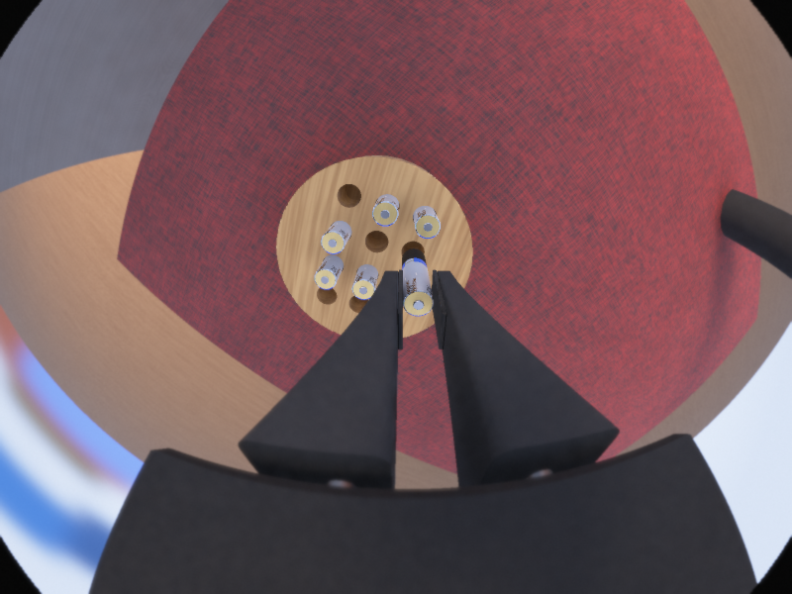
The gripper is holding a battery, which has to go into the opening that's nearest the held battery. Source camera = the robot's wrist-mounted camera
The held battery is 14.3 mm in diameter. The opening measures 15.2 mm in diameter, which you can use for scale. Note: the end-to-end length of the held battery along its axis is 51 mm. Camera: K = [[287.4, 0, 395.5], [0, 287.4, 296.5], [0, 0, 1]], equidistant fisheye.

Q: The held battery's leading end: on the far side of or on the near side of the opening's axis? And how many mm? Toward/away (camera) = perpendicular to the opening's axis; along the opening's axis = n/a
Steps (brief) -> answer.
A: Tip at [413, 259], opening at [412, 252]
Gap along the axis ≈ 13.4 mm
Pushed straight in, it lands at [412, 251]
Its miss has a component of 0.5 px to the near side
Scale that way ≈ 1.43 px/mm
Offset = 0.5 / 1.43 = 0.3 mm
Final answer: Near side, 0.3 mm
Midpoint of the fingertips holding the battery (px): [417, 285]
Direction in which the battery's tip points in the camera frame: [0.01, -0.52, 0.85]
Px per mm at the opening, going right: 1.5
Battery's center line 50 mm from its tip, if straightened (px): [417, 300]
